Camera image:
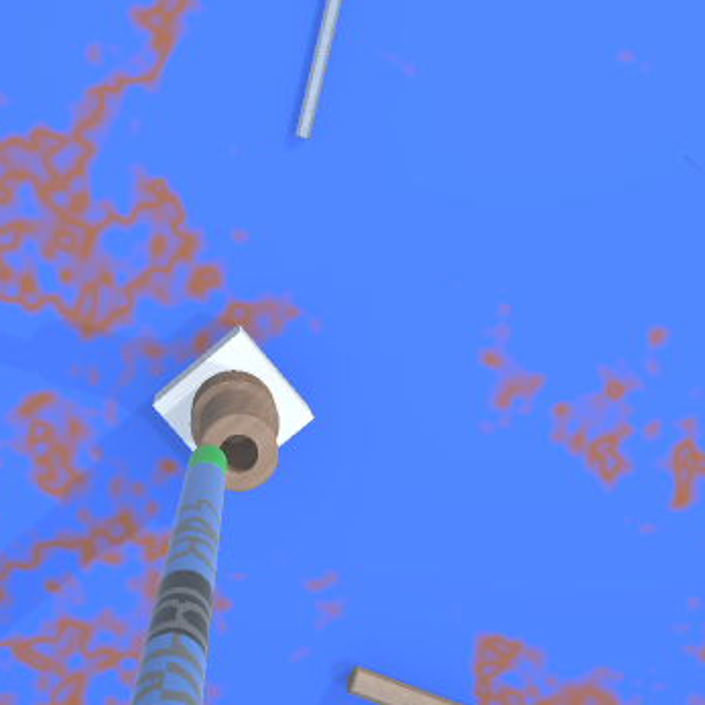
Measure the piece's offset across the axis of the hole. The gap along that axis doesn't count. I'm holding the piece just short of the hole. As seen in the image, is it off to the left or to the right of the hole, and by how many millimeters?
To the left, 6.0 mm
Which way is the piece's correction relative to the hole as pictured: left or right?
Right
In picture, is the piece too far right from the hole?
No
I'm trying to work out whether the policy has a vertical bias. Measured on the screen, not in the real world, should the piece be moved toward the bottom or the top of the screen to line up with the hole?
Top
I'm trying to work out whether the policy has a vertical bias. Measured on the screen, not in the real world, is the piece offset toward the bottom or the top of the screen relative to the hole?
Bottom
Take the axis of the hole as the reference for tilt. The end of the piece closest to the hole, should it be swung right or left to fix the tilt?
It should be swung left.
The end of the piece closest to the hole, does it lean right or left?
It leans right.
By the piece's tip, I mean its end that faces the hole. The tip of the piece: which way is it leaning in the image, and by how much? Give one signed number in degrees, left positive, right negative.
-3°
